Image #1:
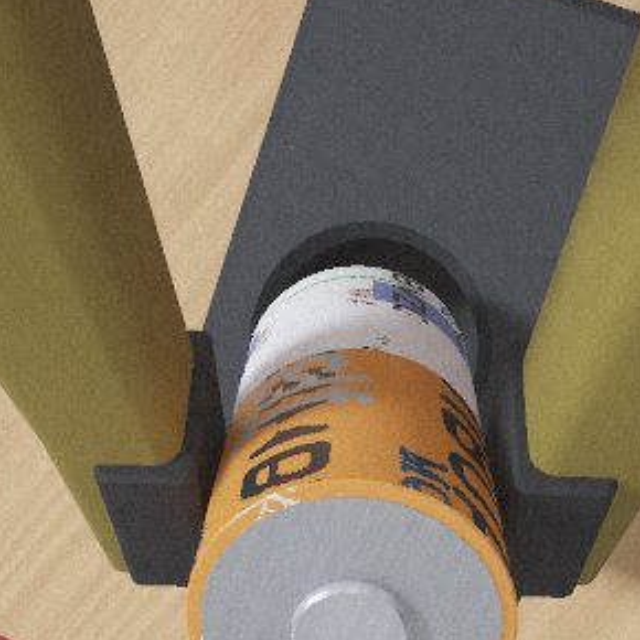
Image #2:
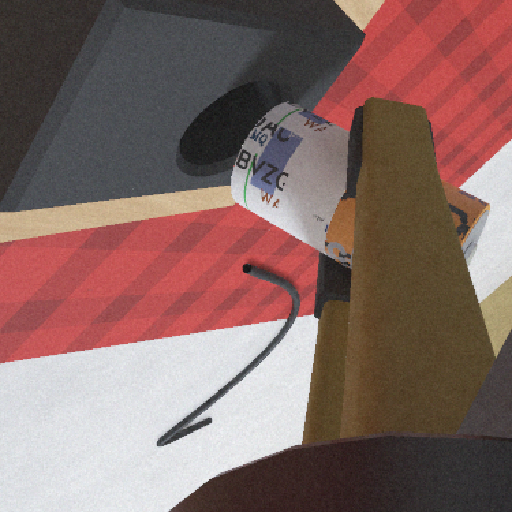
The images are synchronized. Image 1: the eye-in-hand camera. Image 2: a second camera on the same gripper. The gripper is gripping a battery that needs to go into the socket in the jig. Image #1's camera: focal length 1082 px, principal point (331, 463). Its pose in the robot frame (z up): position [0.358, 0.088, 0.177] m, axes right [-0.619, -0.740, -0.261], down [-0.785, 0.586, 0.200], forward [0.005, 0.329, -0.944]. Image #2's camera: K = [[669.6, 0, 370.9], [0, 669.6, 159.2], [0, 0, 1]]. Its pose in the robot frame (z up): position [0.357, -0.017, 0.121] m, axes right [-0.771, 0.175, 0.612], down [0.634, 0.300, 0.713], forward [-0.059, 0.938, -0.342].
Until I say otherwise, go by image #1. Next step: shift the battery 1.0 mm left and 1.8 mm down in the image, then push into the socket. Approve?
Not yet. That move goes the wrong way. Swing the battery's rear end 13° left and 16° up in the image, pivoting on its leading end. Move the battery 1.0 mm left and 1.8 mm up in the image. Then slide it straight in.
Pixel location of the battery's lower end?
(357, 371)
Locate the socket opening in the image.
(367, 348)
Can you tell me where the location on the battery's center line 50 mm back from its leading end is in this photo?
(350, 627)
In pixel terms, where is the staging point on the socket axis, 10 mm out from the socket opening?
(347, 356)
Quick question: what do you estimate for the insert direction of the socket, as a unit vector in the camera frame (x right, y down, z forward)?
[0.26, -0.20, 0.94]
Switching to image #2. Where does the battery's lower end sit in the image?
(266, 153)
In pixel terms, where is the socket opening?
(237, 129)
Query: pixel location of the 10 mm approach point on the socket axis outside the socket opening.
(261, 160)
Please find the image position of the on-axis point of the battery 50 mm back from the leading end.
(462, 260)
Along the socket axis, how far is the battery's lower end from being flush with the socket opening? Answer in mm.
9.2 mm
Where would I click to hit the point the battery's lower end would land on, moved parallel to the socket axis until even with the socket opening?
(244, 125)
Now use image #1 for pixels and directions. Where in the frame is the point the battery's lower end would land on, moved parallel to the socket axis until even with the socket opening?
(374, 362)
